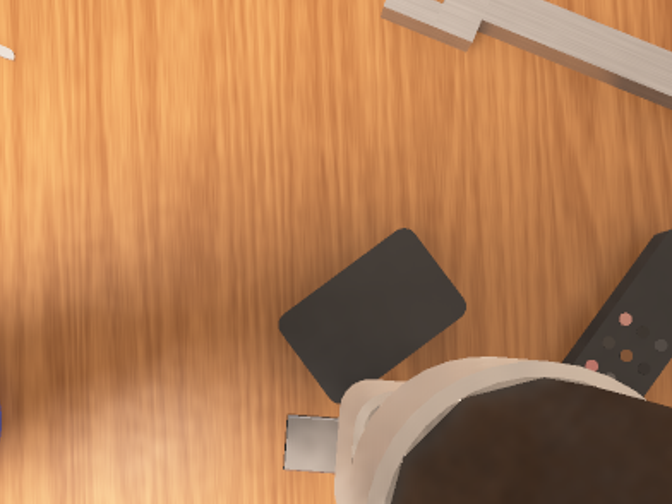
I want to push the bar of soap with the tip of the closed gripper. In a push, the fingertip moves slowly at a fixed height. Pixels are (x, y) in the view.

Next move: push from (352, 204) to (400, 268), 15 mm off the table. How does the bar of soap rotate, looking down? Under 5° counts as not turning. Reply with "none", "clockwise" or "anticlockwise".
clockwise
